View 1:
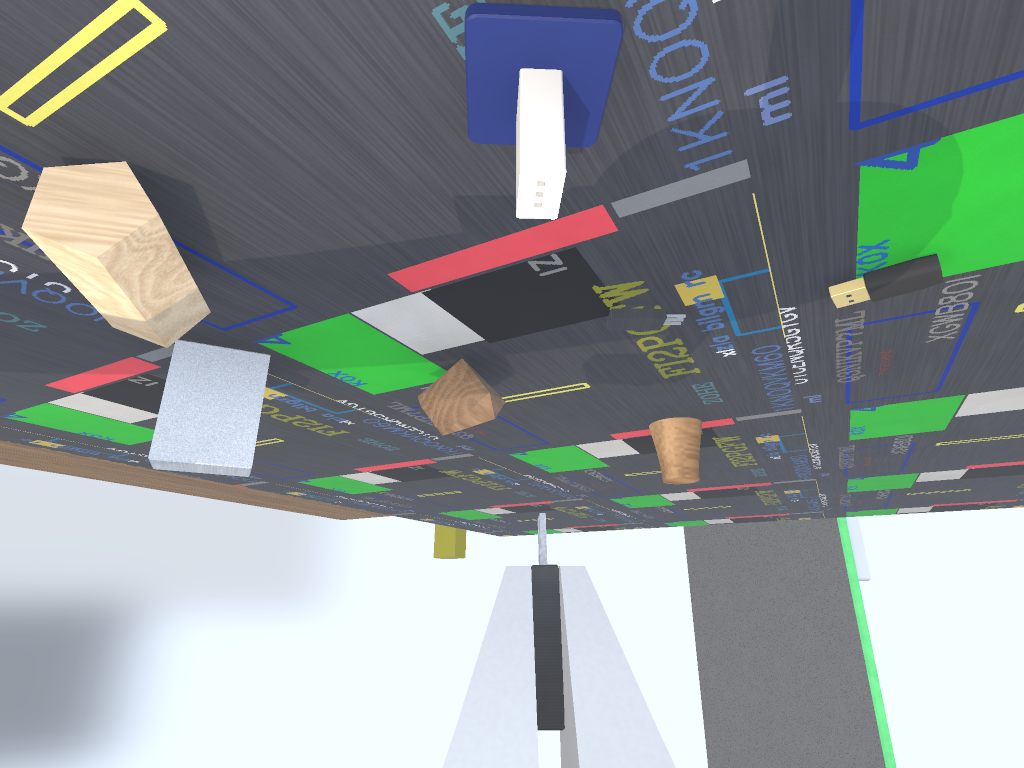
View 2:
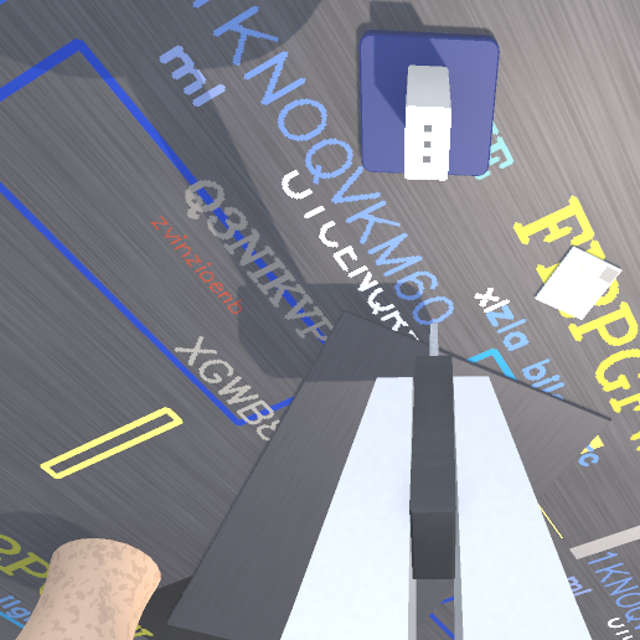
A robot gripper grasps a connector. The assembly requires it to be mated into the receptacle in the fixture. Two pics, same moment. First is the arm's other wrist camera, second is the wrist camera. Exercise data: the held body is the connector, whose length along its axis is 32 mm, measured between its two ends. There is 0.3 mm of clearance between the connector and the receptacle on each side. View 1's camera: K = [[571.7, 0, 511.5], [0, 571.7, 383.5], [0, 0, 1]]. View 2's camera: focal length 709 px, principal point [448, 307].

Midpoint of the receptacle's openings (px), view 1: [539, 195]
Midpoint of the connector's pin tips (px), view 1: [541, 516]
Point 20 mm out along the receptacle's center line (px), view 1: [541, 273]
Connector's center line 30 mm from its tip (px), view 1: [547, 708]
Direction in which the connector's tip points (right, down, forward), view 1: [-0.01, -0.93, 0.36]
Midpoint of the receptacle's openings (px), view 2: [427, 144]
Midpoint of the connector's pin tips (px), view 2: [434, 346]
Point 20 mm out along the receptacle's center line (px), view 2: [427, 185]
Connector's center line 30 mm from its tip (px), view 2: [433, 530]
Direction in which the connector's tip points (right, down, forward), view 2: [-0.01, -0.58, 0.81]
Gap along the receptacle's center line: 70 mm
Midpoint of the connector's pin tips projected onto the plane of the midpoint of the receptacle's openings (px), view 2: [431, 144]
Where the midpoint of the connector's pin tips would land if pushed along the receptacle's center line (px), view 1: [536, 195]
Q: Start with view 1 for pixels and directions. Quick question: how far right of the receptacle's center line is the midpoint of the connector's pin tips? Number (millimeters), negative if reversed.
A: -1
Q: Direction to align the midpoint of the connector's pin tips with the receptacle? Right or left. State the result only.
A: Right
